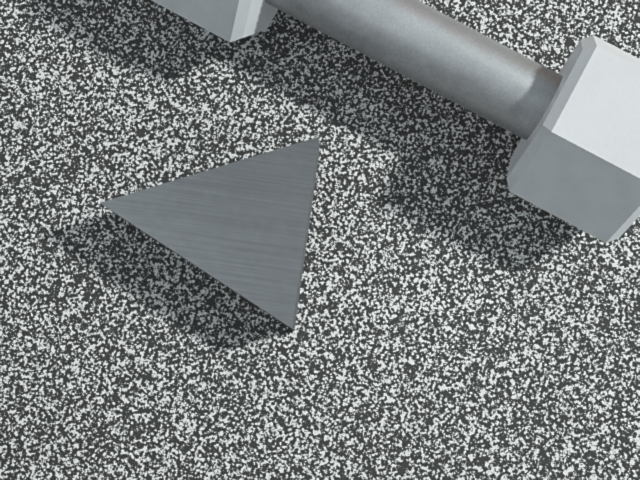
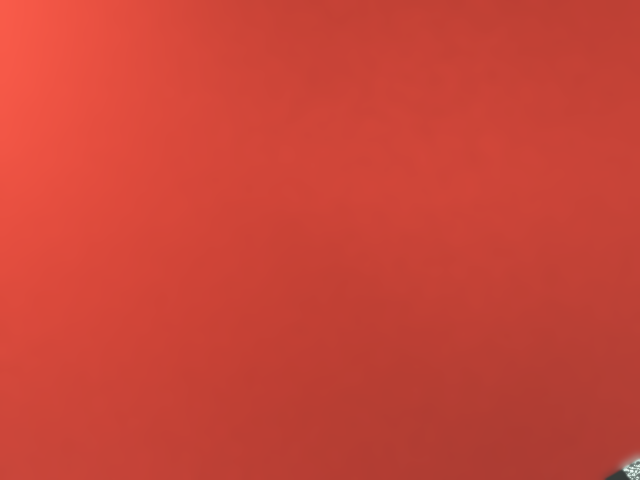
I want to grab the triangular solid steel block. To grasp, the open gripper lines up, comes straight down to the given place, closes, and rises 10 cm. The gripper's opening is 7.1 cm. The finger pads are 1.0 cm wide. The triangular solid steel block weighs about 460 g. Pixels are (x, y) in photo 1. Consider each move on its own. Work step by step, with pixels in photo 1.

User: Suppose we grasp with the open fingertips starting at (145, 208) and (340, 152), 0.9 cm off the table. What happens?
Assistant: Way in: a finger hits the triangular solid steel block at (126, 195).
Answer: A finger hits the triangular solid steel block on the way in.

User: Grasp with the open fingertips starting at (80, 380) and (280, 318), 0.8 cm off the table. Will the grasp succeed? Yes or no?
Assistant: Way in: a finger hits the triangular solid steel block at (287, 325).
Answer: No

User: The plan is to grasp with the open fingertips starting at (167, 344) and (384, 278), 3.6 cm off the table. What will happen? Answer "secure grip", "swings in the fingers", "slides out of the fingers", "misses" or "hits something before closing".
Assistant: Way in: clear.
Between the pads: nothing. They close 0.9 cm short of it.
Answer: misses
